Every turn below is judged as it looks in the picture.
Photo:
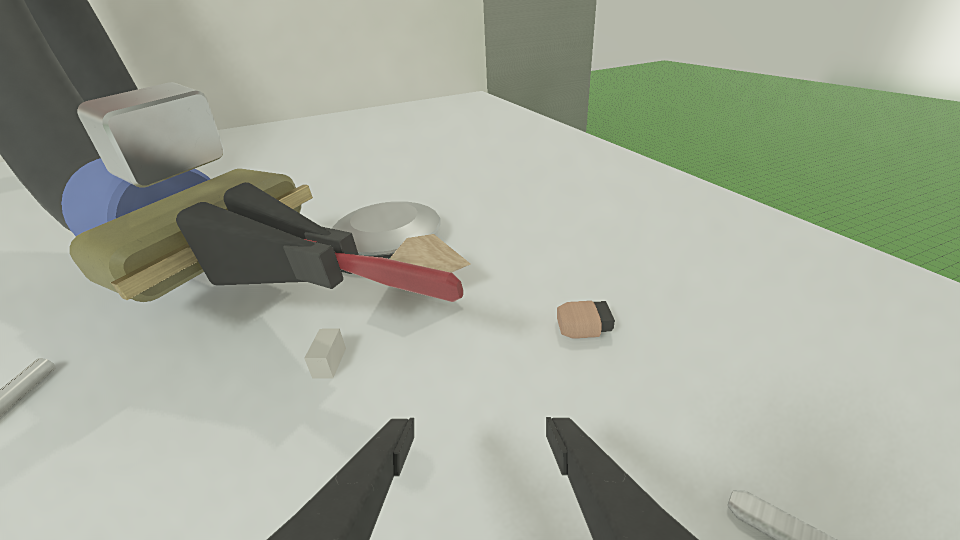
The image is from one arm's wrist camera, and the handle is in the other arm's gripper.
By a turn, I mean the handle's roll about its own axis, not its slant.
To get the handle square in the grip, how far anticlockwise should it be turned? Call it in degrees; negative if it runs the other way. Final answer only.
-7

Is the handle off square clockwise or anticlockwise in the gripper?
Anticlockwise
